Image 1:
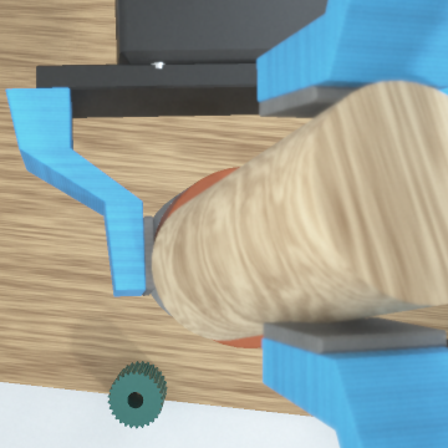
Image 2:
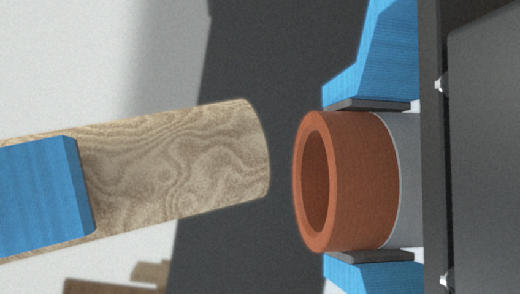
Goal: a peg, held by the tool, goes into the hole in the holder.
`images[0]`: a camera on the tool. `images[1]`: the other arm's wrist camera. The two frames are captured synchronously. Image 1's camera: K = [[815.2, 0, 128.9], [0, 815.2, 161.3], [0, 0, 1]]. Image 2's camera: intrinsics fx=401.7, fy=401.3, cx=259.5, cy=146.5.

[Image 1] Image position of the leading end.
(220, 266)

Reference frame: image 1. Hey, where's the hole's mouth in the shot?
(249, 256)

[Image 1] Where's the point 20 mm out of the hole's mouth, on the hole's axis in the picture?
(271, 255)

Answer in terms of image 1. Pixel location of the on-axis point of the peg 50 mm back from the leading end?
(358, 212)

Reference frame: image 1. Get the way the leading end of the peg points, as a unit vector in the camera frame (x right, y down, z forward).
[-0.27, 0.27, 0.93]

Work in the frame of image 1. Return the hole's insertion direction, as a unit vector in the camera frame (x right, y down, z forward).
[-0.06, 0.12, 0.99]

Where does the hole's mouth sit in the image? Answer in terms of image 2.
(310, 180)

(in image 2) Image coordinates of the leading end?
(249, 148)

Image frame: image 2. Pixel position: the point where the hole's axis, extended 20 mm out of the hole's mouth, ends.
(238, 182)

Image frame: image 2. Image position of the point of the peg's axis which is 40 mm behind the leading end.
(96, 181)

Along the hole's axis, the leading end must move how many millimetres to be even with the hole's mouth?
16.6 mm

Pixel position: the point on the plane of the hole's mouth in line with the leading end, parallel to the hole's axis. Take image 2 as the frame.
(307, 148)

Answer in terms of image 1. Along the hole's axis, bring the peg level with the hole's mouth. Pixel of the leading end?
(207, 266)

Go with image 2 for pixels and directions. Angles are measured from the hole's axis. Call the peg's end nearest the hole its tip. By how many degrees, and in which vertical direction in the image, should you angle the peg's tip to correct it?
11.8° down

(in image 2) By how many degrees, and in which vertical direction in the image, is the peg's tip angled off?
11.8° up

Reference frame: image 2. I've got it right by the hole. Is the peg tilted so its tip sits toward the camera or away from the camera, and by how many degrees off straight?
Tip away from the camera, 9.0°

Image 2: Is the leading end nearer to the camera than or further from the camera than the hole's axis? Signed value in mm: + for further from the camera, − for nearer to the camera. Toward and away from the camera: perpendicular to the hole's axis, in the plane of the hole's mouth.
2.2

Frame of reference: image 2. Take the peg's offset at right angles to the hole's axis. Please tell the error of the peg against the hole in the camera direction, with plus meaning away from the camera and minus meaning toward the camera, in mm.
+2.2 mm

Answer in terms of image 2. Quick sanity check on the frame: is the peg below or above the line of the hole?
Above

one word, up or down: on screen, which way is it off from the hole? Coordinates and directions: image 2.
up
